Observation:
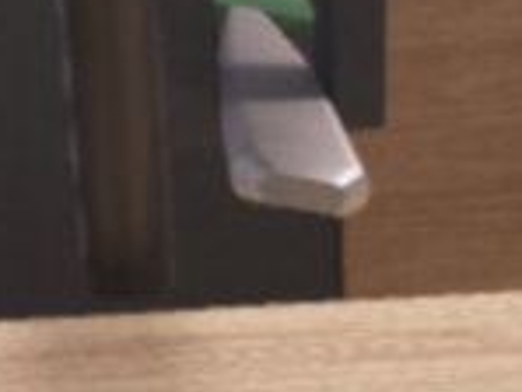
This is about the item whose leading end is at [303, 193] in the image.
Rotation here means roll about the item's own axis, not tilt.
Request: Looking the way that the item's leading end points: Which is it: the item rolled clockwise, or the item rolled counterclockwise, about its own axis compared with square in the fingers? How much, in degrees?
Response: Counterclockwise, 14 deg

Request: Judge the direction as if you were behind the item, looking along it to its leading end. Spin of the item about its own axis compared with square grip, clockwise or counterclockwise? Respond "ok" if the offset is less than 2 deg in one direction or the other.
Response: Counterclockwise

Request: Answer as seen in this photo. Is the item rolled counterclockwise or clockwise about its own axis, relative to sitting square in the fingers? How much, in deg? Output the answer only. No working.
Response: Clockwise, 14 deg
